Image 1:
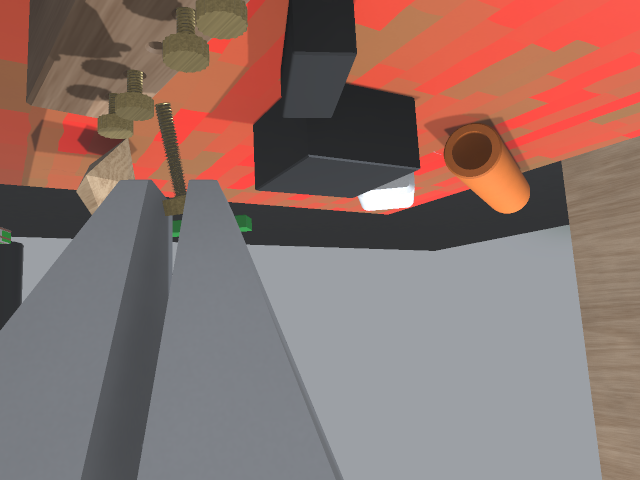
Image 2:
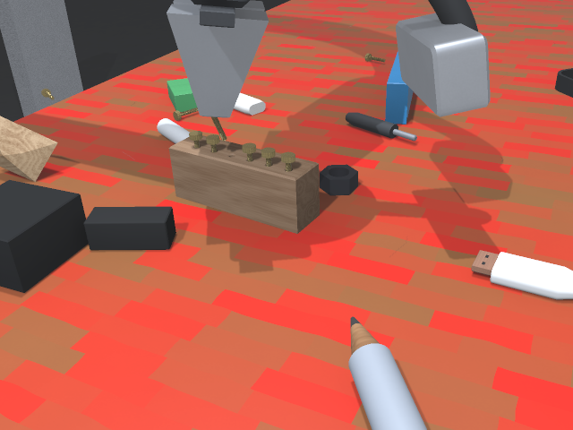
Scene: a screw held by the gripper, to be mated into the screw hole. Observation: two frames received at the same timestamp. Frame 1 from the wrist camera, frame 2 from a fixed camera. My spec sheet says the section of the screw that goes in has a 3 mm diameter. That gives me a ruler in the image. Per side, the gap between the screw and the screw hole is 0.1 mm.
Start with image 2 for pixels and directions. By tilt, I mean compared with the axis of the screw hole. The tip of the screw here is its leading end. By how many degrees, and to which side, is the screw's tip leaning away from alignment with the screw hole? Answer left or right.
17.4 degrees, right
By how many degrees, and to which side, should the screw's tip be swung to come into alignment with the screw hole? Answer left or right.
17.4 degrees, left
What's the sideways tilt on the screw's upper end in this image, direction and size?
Left, 17.4°
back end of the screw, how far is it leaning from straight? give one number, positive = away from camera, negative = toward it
-6.2°
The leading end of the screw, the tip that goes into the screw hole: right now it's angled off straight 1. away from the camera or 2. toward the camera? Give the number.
1
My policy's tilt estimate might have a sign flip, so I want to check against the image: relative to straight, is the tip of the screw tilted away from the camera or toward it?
The tip is tilted away from the camera.
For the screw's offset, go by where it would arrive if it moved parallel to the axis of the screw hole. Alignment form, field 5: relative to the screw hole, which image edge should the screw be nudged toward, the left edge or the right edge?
Right edge
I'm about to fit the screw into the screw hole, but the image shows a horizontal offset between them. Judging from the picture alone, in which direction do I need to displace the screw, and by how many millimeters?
Right, 3 mm.
